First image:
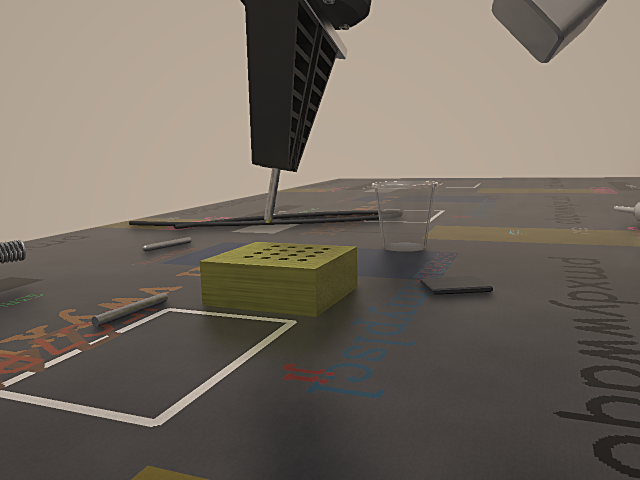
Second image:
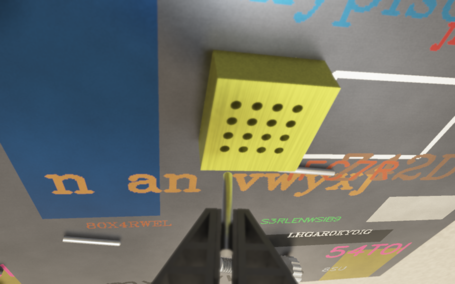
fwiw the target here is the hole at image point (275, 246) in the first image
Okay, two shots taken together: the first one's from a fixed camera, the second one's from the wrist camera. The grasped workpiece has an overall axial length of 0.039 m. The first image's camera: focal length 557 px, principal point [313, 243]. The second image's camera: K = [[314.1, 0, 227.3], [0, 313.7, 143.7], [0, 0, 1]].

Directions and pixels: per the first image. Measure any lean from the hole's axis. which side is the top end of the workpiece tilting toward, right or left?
right
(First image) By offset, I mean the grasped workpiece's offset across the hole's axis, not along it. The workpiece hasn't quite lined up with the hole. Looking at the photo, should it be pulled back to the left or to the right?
It should be pulled back to the right.
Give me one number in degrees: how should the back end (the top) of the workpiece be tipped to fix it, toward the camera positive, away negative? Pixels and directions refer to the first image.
+4°
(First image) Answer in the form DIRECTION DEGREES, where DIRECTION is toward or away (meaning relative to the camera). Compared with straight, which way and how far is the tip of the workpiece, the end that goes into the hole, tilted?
toward 4
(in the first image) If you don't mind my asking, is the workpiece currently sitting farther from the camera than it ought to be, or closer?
farther
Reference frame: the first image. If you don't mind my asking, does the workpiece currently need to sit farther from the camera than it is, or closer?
closer
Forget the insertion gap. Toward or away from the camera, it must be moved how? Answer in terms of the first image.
Toward the camera
